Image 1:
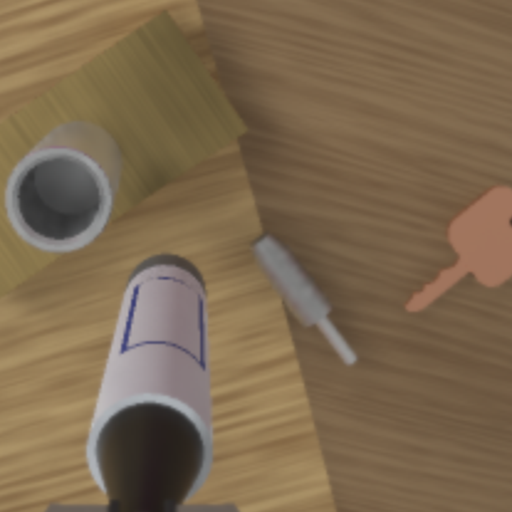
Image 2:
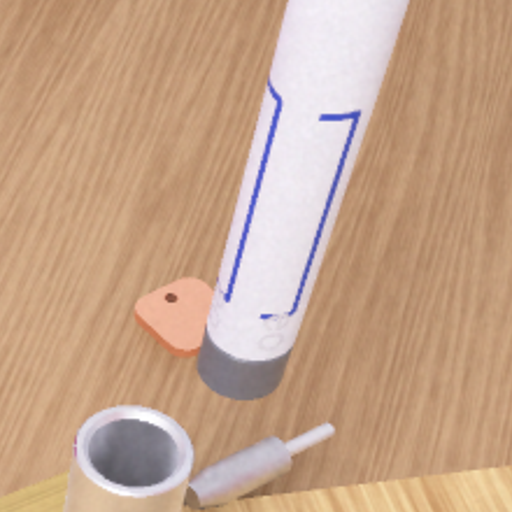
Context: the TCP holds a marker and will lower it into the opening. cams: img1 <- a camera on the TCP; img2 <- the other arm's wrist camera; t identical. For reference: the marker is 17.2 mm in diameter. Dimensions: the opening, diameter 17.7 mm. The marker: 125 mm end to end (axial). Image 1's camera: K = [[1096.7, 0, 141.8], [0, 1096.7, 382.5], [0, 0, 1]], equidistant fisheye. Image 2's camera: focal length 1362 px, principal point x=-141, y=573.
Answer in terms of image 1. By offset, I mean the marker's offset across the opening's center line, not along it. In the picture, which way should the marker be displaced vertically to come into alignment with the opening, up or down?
Up
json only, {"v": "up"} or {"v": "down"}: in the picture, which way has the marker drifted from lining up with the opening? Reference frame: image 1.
{"v": "down"}
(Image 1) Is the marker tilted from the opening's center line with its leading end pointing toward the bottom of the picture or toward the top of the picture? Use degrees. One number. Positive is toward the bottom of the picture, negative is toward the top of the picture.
0
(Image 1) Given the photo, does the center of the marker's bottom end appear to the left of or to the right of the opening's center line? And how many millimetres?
23.2 mm right
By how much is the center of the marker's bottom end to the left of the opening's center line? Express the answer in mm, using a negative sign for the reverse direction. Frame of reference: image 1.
-23.2
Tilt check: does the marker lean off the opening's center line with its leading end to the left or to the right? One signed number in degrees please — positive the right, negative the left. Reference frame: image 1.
2
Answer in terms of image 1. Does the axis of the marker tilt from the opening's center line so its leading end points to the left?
no
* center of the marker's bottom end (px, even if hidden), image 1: x=166, y=291
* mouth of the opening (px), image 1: x=58, y=200
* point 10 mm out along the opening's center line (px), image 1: x=53, y=207
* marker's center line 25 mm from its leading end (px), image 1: x=163, y=321
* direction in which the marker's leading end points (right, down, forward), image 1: [0.05, -0.32, 0.95]
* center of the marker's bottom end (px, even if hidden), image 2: x=238, y=371
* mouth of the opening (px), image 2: x=134, y=448
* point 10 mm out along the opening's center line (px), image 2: x=141, y=413
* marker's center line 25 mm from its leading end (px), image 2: x=265, y=281
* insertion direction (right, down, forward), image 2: [0.03, 0.58, 0.81]
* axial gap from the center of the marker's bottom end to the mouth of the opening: 0.4 mm
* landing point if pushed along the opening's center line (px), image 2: x=238, y=372
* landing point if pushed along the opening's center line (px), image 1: x=166, y=291
